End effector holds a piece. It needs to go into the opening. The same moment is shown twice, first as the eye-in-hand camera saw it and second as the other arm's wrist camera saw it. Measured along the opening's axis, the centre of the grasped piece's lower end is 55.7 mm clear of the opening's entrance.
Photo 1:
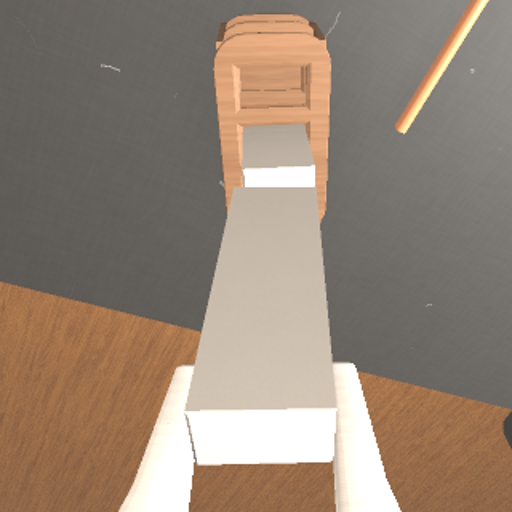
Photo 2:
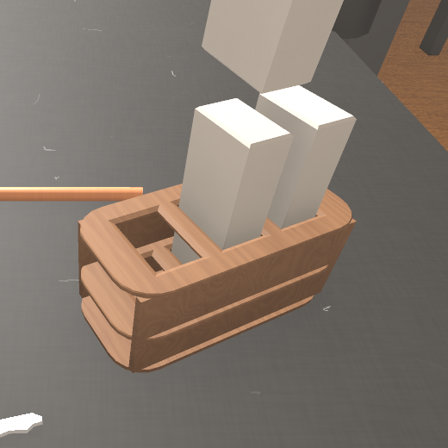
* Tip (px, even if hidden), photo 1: (275, 206)
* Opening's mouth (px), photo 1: (272, 88)
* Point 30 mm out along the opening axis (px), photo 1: (276, 114)
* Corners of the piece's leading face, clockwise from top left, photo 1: (236, 188), (313, 187), (312, 223), (239, 224)
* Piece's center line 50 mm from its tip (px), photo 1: (269, 319)
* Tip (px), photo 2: (253, 66)
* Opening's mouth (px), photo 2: (157, 238)
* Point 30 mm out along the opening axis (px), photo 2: (167, 162)
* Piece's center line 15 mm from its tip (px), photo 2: (271, 8)
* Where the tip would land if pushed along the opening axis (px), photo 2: (215, 223)
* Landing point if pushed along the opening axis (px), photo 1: (269, 138)
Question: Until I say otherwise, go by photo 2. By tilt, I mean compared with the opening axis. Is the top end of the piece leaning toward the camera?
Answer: Yes
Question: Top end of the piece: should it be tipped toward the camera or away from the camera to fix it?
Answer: away
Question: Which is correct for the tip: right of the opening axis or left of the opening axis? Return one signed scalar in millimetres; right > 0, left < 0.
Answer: 19.5
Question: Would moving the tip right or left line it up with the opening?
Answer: Left
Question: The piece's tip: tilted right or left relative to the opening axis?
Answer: Left
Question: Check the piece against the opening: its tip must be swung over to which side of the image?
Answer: Right
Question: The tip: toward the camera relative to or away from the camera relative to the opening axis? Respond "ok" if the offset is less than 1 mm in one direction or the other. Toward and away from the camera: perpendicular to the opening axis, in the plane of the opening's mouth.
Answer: Away
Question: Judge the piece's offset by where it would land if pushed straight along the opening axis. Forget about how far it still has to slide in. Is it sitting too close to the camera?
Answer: No
